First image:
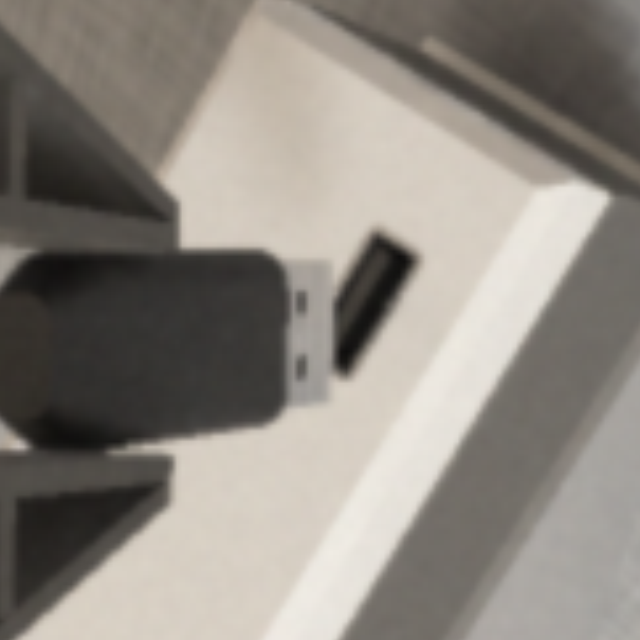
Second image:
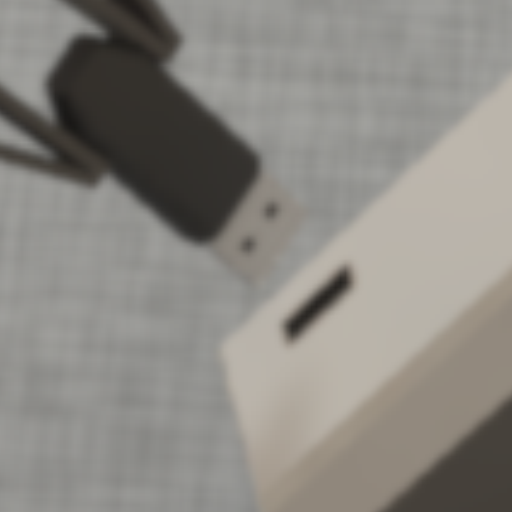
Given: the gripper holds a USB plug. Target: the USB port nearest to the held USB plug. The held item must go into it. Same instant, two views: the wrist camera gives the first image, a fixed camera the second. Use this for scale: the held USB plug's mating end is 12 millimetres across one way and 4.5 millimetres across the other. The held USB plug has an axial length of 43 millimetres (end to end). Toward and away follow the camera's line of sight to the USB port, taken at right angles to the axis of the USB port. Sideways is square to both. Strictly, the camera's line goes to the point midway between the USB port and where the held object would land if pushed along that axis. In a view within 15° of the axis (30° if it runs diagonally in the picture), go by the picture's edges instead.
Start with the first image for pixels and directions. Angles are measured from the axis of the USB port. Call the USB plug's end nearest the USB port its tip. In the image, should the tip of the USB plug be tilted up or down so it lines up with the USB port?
down
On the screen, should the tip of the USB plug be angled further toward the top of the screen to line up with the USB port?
No
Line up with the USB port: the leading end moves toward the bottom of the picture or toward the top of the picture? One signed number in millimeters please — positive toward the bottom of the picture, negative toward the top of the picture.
-2.9
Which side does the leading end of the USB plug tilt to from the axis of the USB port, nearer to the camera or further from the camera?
nearer
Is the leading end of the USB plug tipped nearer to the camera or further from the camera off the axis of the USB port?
nearer
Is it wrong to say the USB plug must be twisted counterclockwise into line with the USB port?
Yes
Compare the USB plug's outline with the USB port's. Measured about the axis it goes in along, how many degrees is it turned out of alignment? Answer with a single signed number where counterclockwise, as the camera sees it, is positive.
+31 degrees
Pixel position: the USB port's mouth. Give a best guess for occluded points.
(361, 303)
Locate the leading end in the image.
(309, 331)
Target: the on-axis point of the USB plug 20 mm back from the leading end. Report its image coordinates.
(187, 341)
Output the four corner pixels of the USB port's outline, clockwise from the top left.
(375, 229), (418, 257), (347, 376), (305, 347)
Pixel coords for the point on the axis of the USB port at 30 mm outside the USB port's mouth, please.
(219, 284)
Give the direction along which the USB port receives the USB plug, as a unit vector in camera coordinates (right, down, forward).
[0.42, 0.03, 0.91]
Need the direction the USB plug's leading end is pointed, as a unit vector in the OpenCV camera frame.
[0.50, -0.05, 0.86]
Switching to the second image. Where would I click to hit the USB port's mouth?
(318, 304)
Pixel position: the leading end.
(276, 247)
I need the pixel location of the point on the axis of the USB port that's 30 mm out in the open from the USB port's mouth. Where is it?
(159, 193)
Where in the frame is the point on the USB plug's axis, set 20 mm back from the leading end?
(183, 163)
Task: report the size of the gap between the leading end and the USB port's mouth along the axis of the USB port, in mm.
10.6
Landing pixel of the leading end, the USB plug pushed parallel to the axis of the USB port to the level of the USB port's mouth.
(331, 286)
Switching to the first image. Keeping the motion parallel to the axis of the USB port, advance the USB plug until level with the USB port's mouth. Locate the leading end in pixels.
(355, 336)
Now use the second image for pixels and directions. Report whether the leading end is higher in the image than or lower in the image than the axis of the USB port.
higher
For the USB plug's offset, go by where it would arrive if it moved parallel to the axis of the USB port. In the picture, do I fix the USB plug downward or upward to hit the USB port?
Fix it downward in the picture.
